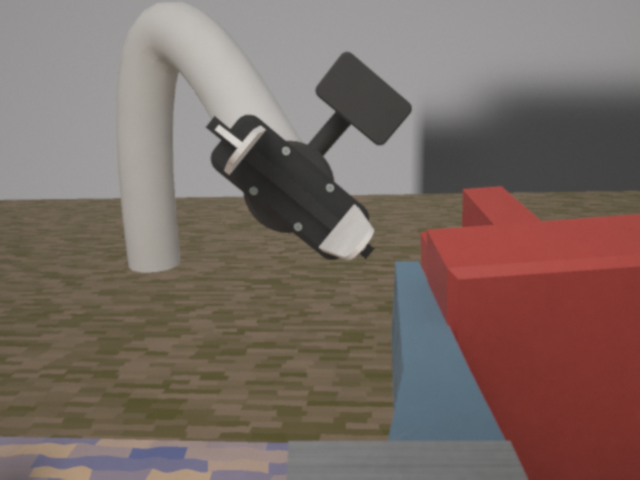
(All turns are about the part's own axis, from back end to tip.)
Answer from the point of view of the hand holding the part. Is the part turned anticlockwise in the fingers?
yes
